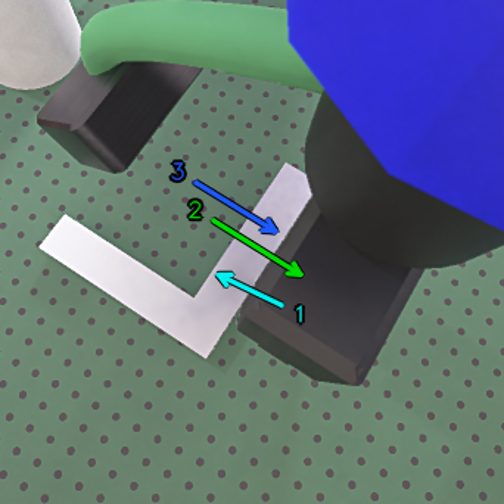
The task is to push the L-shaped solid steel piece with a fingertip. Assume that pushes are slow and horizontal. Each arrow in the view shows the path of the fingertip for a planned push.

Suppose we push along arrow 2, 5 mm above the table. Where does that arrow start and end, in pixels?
From (213, 220) to (300, 274)

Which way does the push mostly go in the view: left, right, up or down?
right

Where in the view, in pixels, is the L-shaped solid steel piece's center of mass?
(193, 265)

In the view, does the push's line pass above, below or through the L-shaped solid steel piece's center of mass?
Above it

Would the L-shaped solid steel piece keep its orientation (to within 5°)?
No
